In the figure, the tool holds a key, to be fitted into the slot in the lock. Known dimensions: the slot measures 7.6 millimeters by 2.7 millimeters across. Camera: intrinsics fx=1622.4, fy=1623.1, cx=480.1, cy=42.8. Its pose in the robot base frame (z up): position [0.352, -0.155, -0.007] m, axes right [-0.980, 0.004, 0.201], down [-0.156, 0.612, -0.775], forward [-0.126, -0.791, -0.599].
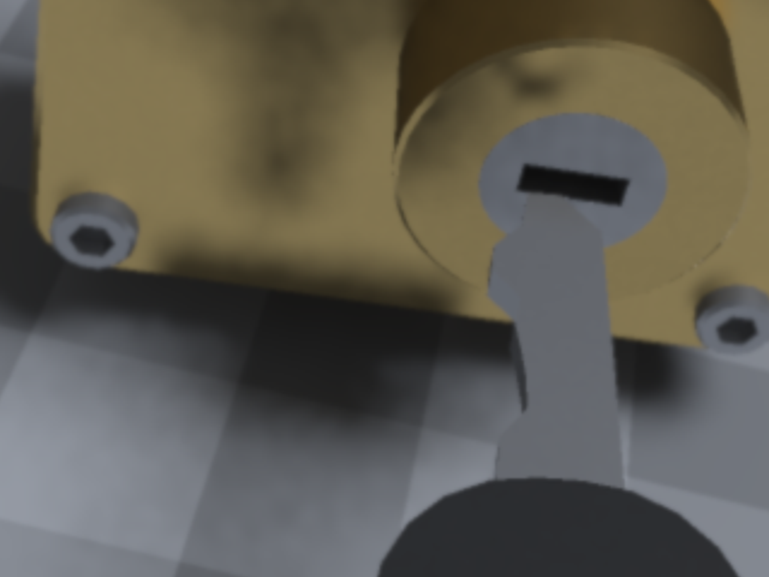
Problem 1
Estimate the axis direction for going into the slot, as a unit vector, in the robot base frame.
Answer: [0.00, -1.00, 0.00]
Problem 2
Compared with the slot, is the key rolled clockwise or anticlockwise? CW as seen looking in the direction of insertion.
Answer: Anticlockwise
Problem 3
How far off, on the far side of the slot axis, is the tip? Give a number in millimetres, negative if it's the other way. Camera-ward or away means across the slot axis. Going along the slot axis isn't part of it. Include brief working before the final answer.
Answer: Tip at [541, 206], slot at [572, 184]
Gap along the axis ≈ 6.1 mm
Pushed straight in, it lands at [538, 144]
Its miss has a component of 42.2 px nearer to the camera
Scale that way ≈ 10.78 px/mm
Offset = 42.2 / 10.78 = 3.9 mm
Answer: -3.9
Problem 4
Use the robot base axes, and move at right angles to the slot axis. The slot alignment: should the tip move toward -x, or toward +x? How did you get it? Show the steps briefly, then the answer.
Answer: Move to the right ≈ 2.2 mm, along [-0.96, 0.00, 0.27]
Move further from the camera ≈ 3.9 mm, along [-0.27, 0.00, -0.96]
x: 2.2 × -0.96 + 3.9 × -0.27 = -3.2 mm
Answer: -x
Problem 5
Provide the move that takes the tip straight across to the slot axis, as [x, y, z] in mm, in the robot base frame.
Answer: [-3.2, 0.0, -3.2]
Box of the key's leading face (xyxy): [523, 192, 560, 220]
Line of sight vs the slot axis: 43°
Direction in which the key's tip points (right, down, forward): [0.00, -0.61, 0.79]
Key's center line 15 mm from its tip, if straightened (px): [550, 385]
